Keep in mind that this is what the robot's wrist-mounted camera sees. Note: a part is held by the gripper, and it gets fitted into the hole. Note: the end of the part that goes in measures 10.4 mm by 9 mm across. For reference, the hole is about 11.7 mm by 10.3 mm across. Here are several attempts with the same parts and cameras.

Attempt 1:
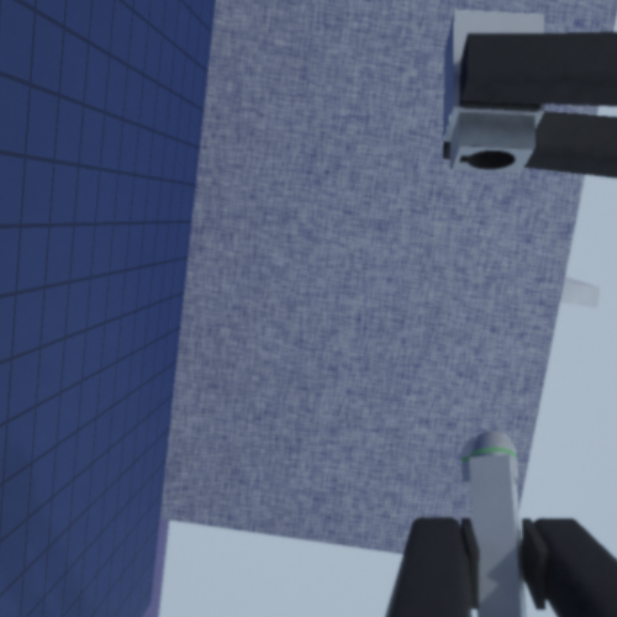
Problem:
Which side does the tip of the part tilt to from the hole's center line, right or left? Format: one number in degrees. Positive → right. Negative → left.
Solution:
-4
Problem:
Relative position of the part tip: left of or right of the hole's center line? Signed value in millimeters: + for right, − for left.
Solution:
0.5
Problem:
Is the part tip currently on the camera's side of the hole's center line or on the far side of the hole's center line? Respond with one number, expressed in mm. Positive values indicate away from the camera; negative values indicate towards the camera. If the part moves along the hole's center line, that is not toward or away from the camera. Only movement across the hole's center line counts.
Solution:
-2.1
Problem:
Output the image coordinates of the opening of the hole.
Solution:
(491, 160)
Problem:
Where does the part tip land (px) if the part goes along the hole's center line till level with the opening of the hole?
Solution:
(493, 156)

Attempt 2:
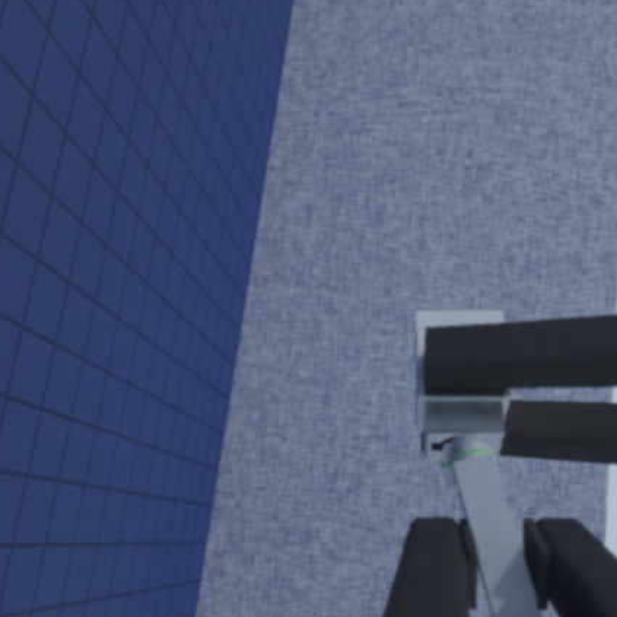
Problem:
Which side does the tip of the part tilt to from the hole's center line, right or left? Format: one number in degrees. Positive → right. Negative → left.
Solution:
-12
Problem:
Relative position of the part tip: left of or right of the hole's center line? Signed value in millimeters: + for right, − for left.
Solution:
0.5
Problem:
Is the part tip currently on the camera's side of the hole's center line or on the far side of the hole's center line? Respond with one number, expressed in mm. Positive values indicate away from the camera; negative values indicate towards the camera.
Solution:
-6.3
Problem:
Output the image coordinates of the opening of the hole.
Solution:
(463, 446)
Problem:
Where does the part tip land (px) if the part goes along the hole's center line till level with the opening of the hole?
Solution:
(464, 432)

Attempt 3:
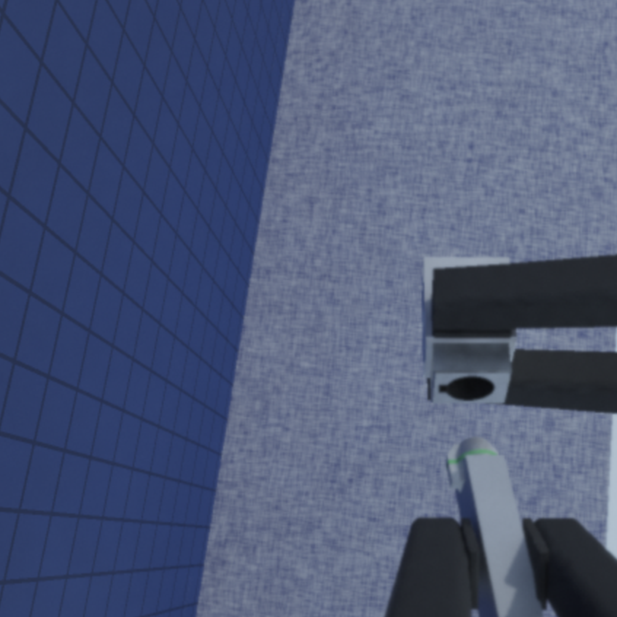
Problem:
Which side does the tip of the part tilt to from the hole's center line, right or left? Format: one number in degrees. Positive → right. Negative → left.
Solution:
-7
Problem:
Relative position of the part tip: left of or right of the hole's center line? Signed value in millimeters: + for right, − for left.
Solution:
-0.1
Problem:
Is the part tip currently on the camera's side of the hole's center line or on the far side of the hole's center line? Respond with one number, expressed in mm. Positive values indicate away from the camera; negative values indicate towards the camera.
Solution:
1.6
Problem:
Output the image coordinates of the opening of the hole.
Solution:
(470, 388)
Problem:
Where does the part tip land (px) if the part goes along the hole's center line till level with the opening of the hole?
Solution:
(469, 392)
